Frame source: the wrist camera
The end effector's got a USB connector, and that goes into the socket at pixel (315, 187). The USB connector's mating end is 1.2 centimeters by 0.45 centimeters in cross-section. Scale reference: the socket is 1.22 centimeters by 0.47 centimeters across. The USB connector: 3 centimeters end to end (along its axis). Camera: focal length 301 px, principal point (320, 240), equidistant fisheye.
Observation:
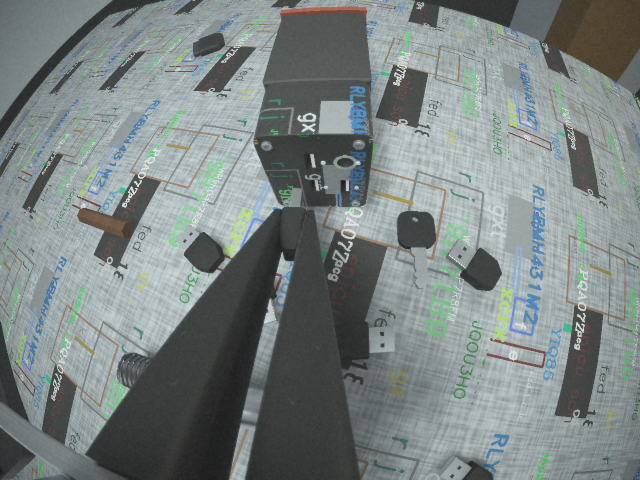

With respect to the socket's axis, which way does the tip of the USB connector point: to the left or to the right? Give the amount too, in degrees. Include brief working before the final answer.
Tip at (298, 196)
20 mm back along its center line: (293, 234)
If it were straight, that would be at (294, 237)
The difference has a component of 1.1 px to the left
At about 2.38 px/mm, that's 1.1 / 2.38 = 0.5 mm
Its back end leans asin(0.5 / 20) = 1° that way, so its tip points to the right
Final answer: 1° right
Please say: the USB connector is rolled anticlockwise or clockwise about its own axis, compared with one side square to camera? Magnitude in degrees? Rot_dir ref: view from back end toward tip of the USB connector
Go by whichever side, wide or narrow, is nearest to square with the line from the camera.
9° anticlockwise
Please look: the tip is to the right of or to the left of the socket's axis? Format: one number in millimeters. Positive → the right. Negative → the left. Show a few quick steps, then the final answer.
Tip at (298, 196), socket at (315, 187)
Gap along the axis ≈ 6.6 mm
Pushed straight in, it lands at (299, 183)
Its miss has a component of 15.6 px to the left
Scale that way ≈ 2.15 px/mm
Offset = 15.6 / 2.15 = 7.3 mm
Final answer: -7.3
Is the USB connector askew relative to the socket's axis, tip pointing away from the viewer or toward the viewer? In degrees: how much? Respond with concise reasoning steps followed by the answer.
If it were straight, the USB connector would be seen about 61° from end-on
It's seen about 52° from end-on
Its back end leans 61 - 52 = 9° toward the viewer, so its tip points away from the viewer
Final answer: 9° away
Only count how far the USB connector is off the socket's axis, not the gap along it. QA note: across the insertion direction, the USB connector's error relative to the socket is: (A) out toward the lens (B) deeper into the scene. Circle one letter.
A
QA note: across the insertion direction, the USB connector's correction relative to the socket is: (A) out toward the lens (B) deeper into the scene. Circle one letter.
B
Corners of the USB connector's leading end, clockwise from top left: (292, 187), (302, 187), (304, 204), (294, 204)
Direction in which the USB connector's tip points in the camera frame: [0.06, -0.86, 0.50]
